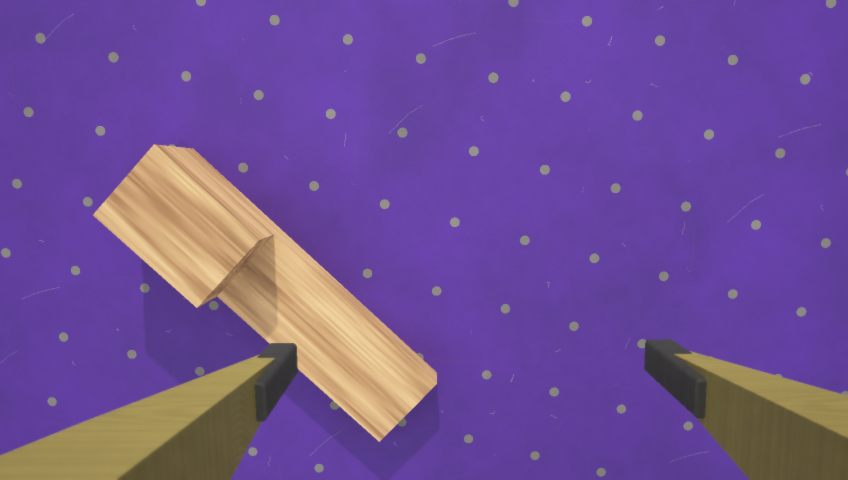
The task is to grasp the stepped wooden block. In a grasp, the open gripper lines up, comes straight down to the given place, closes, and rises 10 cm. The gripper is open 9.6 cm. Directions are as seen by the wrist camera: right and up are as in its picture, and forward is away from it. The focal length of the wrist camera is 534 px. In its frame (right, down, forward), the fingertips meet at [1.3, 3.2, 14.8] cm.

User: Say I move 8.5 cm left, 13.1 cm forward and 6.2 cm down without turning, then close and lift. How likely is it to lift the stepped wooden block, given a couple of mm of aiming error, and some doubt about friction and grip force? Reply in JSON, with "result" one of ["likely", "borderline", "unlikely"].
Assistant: {"result": "unlikely"}

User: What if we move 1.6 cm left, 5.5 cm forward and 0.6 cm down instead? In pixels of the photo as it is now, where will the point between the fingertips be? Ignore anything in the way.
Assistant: [415, 341]

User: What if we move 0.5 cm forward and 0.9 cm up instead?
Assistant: [468, 321]

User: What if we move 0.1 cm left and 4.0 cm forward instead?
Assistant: [456, 332]
